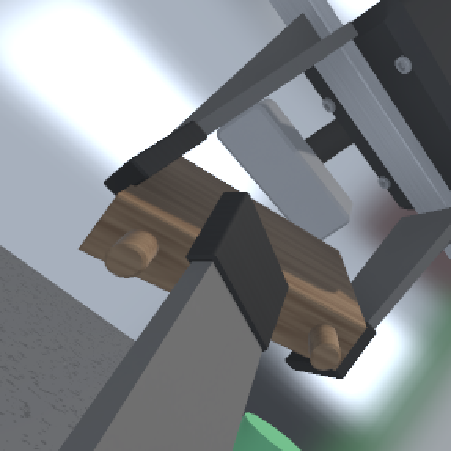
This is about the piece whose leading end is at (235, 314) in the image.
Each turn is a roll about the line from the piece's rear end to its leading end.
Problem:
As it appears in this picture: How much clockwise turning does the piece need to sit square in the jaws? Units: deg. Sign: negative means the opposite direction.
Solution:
19
